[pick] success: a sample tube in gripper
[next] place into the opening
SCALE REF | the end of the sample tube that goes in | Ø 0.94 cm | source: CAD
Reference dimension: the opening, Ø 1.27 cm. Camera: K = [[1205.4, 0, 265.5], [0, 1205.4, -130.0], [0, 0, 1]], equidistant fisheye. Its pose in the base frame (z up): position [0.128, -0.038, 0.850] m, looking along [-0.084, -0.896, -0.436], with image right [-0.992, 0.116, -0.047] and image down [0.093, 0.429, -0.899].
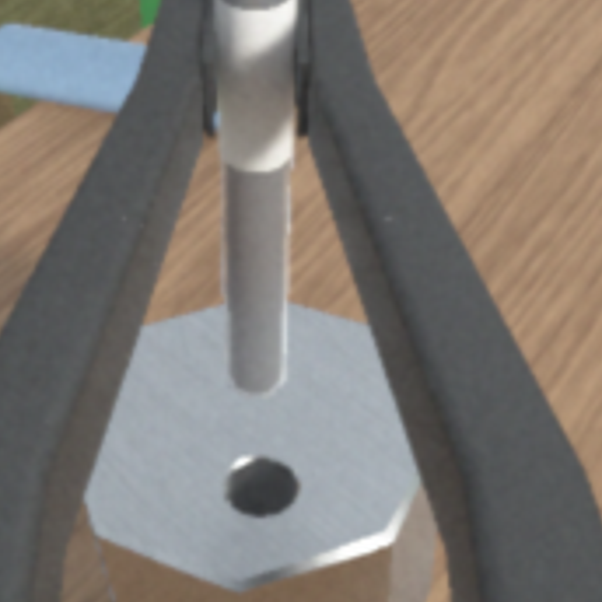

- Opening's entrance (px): [261, 485]
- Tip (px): [255, 378]
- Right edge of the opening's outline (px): [298, 482]
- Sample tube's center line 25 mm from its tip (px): [255, 276]
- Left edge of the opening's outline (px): [224, 488]
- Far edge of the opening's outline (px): [259, 457]
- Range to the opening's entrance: 21.5 cm
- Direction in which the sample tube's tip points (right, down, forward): [-0.01, 0.87, 0.50]
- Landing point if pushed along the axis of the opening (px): [264, 477]
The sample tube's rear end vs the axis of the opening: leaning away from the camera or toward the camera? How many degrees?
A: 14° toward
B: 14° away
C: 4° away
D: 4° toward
D
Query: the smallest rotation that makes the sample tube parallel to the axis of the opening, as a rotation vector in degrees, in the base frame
[4, 3, 0]
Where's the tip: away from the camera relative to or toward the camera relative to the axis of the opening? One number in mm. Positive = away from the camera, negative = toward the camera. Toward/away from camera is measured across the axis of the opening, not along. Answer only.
2
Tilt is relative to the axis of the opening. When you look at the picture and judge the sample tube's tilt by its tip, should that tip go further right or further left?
The tip should go further right.
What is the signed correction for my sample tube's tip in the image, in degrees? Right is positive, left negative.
3°
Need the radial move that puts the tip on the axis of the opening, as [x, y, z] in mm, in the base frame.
[0.6, 1.8, 0.0]
